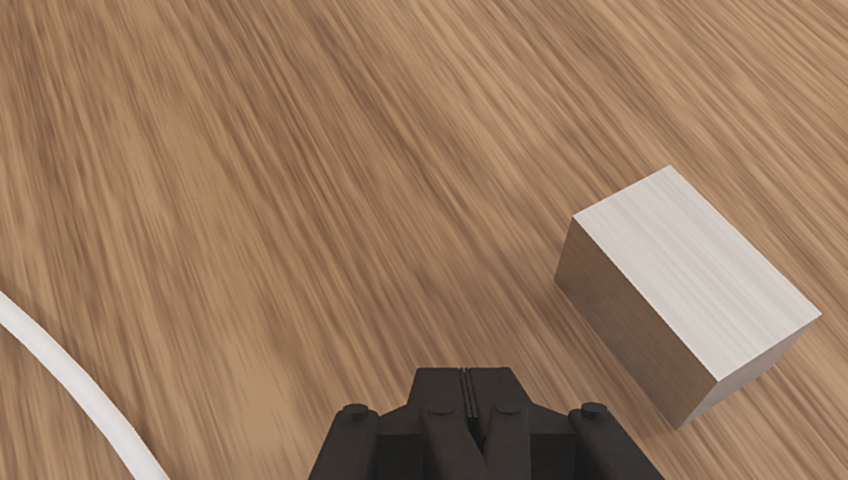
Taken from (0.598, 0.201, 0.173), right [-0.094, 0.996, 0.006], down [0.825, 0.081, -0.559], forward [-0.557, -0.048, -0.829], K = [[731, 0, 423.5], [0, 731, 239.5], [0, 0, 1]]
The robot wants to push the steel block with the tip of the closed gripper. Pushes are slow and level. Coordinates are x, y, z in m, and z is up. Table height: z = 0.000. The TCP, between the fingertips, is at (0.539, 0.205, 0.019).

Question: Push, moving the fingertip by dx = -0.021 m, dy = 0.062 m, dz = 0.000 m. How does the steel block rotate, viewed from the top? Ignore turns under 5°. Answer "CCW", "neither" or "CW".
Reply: CCW

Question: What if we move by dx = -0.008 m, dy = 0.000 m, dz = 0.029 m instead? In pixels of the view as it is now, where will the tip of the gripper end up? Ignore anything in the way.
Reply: (473, 319)

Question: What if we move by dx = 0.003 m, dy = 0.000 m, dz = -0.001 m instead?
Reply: (462, 428)

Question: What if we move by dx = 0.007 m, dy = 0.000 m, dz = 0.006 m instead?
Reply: (462, 435)
